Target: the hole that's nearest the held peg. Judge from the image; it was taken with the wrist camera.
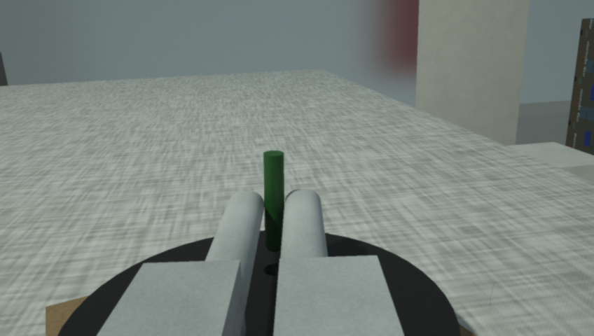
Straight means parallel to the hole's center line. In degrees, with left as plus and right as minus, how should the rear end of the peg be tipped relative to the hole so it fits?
+2.5°
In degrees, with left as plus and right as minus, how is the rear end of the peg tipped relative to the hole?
-2.5°
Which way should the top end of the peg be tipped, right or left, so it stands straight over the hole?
It should be tipped left.
